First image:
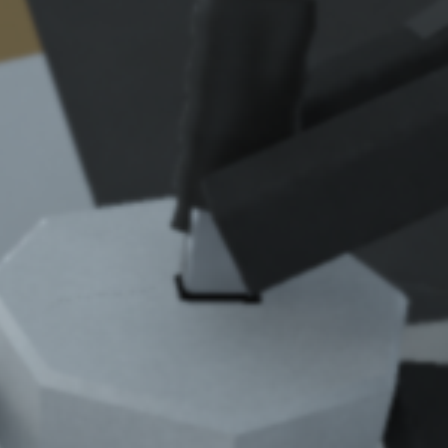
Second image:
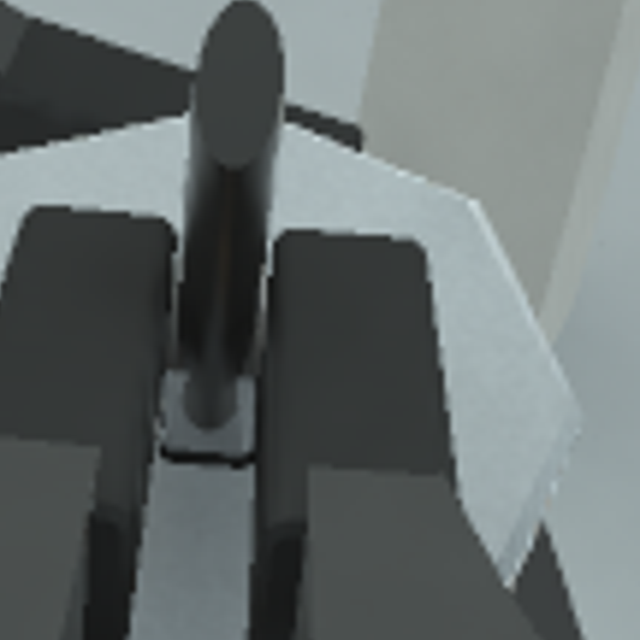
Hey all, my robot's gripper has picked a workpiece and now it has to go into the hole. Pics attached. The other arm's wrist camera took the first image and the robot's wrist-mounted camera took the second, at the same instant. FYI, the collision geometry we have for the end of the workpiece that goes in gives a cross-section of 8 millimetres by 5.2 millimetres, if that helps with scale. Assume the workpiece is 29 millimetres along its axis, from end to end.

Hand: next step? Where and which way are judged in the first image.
It's lined up and straight, so push it straight in.
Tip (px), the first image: (220, 280)
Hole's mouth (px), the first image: (218, 288)
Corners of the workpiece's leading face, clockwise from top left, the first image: (178, 266), (254, 269), (264, 294), (184, 292)
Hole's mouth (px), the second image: (211, 403)
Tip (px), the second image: (209, 396)
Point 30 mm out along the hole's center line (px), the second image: (241, 83)
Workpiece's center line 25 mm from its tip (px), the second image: (234, 136)
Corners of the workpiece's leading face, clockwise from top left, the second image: (172, 336), (258, 344), (249, 458), (159, 450)
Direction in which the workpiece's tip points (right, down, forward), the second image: [-0.07, 0.69, 0.72]
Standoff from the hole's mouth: 1.0 mm
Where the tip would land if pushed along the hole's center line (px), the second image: (209, 405)
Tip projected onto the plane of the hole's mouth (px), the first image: (219, 289)
